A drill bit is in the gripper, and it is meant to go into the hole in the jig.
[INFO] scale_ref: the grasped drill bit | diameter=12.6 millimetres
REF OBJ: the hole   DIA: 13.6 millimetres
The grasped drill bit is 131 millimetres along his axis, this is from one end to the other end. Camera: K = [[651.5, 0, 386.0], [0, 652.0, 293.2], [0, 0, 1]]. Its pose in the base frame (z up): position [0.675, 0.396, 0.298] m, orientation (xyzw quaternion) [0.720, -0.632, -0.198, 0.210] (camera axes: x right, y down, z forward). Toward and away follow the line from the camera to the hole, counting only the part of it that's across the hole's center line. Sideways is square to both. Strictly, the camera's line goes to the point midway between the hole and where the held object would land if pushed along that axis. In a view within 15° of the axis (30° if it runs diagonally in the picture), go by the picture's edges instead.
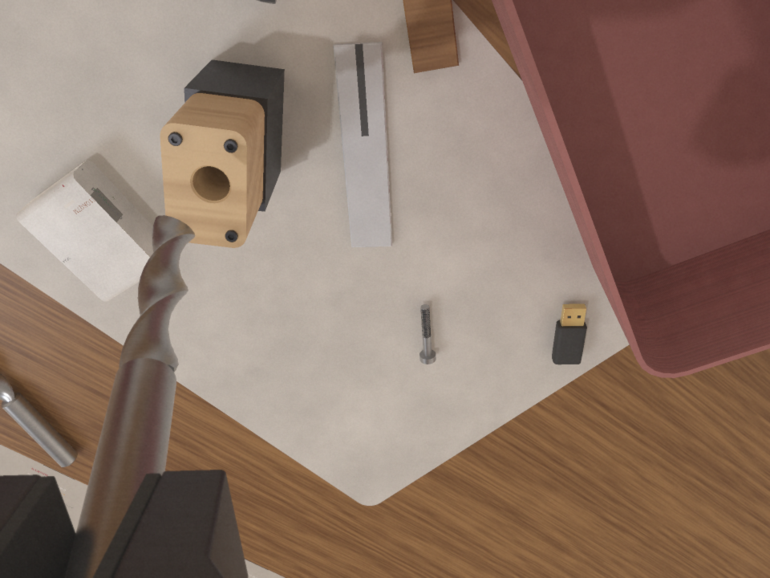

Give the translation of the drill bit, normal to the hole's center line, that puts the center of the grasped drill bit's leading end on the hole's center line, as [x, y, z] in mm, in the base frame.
[-4.2, -0.8, 0.0]
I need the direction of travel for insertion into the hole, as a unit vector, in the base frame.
[0.00, 0.00, -1.00]
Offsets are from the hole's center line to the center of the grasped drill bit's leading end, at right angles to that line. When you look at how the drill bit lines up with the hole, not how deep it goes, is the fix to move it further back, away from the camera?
Yes
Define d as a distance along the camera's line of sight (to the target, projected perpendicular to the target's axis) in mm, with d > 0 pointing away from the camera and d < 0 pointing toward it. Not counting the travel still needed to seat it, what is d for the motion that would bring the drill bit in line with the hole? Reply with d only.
3.3
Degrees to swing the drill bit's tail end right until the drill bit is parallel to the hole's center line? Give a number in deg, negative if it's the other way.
-9
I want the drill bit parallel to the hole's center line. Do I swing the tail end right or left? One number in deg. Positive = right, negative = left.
-9
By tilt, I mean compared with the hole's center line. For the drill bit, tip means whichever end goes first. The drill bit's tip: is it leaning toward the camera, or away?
away
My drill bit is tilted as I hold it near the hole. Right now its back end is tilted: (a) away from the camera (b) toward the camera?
b
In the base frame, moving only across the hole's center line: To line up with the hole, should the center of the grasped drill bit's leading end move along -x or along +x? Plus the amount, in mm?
4.2 mm -x
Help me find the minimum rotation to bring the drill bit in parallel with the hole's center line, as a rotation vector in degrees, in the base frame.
[-11, -2, 0]
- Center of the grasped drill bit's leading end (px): (175, 227)
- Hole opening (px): (210, 184)
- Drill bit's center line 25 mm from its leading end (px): (167, 268)
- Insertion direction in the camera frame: [0.02, -0.55, 0.83]
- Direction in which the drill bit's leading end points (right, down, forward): [-0.18, -0.54, 0.82]
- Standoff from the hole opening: 41.3 mm
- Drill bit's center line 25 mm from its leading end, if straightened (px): (148, 269)
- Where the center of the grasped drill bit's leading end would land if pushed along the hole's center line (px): (208, 173)
